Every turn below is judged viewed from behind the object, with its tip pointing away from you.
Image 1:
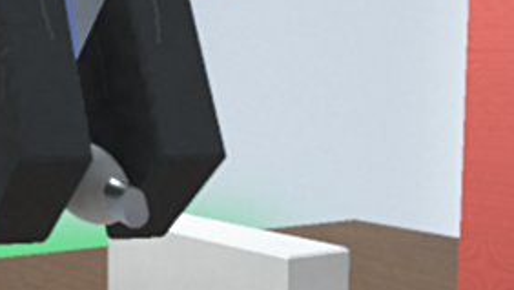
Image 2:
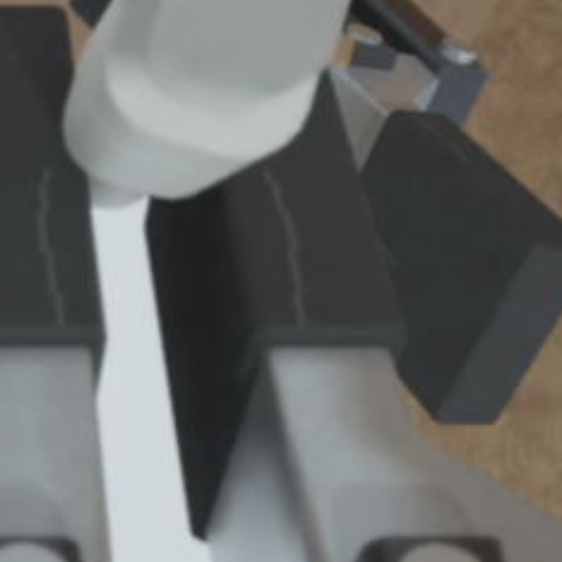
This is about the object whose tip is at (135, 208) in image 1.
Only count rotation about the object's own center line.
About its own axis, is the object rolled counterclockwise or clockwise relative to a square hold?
clockwise
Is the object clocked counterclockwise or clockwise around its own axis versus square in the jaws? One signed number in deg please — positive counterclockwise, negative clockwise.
-16.8
